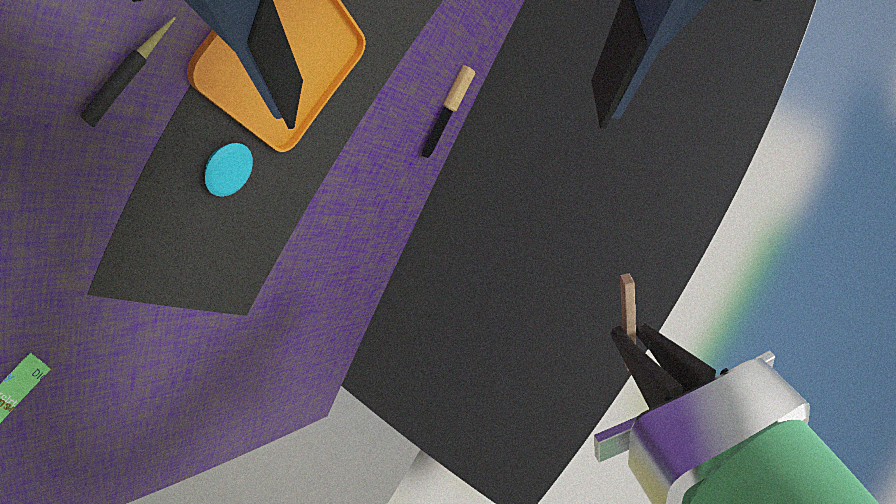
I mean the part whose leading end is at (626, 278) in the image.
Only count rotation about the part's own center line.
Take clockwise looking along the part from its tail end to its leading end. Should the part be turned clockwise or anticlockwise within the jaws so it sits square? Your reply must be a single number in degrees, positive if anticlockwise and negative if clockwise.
-12
